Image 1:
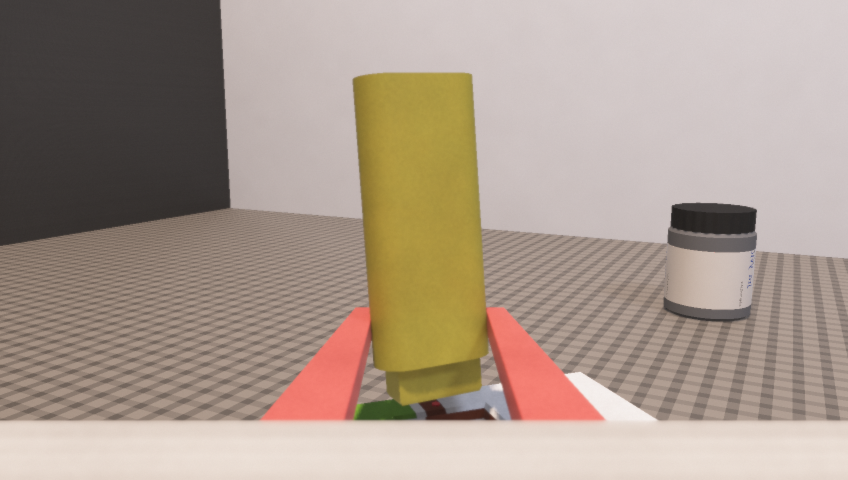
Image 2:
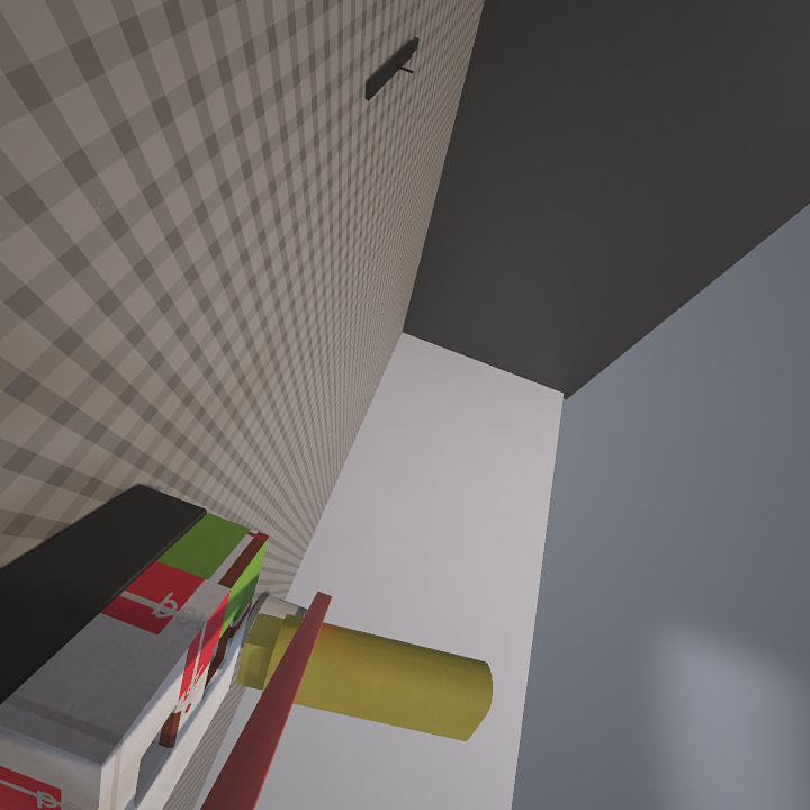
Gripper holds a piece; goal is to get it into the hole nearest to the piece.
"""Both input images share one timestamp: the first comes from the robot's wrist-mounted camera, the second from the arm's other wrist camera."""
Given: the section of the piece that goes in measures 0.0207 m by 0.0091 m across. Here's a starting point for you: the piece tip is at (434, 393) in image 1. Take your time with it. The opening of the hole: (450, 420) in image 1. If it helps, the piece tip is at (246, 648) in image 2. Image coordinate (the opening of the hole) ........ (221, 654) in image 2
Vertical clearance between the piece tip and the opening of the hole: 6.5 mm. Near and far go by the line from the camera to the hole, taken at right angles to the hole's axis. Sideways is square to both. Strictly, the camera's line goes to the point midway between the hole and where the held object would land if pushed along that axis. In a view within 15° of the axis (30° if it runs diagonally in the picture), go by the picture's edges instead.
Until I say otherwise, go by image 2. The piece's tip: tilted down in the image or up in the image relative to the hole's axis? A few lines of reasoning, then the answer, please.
Tip at (246, 648)
50 mm back along its center line: (403, 684)
If it were straight, that would be at (400, 707)
The difference has a component of 22.7 px up in the image
At about 4.11 px/mm, that's 22.7 / 4.11 = 5.5 mm
Its tail end leans asin(5.5 / 50) = 6° that way, so its tip points down in the image
Answer: down
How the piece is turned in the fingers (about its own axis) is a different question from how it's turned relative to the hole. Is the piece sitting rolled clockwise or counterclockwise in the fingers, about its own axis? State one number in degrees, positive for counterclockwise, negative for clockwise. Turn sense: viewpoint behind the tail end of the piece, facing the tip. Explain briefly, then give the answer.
Across its tip, its midline runs from (240, 663) to (253, 634)
Square in the fingers, that would run from (241, 659) to (251, 638)
So it's rolled about 23° counterclockwise
Answer: 23
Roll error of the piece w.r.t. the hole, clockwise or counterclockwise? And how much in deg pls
3 degrees counterclockwise
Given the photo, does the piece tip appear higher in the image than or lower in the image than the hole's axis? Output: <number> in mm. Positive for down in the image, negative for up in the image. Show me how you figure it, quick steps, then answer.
Tip at (246, 648), hole at (221, 654)
Gap along the axis ≈ 6.5 mm
Pushed straight in, it lands at (227, 640)
Its miss has a component of 14.8 px up in the image
Scale that way ≈ 4.3 px/mm
Offset = 14.8 / 4.3 = 3.4 mm
Answer: -3.4
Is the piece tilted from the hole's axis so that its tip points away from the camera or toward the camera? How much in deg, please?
2 degrees toward
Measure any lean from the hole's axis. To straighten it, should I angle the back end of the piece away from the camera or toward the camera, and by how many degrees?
Toward the camera, 2 degrees
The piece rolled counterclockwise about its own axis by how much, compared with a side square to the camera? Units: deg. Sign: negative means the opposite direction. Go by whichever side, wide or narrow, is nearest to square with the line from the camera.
-29
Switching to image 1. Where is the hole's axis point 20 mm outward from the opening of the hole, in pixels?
(450, 339)
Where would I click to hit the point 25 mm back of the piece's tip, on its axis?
(427, 289)
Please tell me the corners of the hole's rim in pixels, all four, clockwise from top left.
(396, 417), (483, 404), (504, 422), (412, 438)
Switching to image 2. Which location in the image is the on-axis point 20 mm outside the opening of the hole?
(283, 678)
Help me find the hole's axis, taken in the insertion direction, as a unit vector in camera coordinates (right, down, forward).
[-0.94, -0.35, 0.01]
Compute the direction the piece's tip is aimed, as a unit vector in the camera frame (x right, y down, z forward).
[-0.95, -0.29, -0.09]
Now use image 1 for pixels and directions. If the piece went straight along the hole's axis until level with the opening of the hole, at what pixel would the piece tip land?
(434, 418)
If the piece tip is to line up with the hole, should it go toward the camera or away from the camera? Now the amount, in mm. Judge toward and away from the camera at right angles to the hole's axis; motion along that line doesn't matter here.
0.8 mm toward
